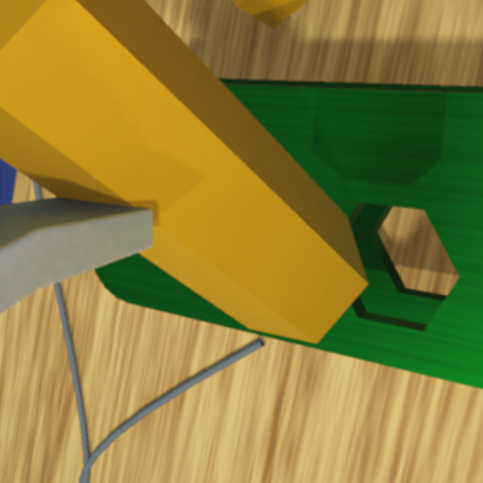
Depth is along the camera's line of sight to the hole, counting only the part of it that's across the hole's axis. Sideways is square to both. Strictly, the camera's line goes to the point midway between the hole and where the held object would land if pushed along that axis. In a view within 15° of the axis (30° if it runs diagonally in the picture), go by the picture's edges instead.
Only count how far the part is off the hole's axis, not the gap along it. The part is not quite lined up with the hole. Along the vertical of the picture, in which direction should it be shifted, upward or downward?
Downward
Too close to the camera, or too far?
Too far.
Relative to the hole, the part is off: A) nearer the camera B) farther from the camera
B
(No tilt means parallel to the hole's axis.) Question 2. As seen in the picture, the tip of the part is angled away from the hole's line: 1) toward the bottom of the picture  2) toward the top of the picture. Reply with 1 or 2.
1
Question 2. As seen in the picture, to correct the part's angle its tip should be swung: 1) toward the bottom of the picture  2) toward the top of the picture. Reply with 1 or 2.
2
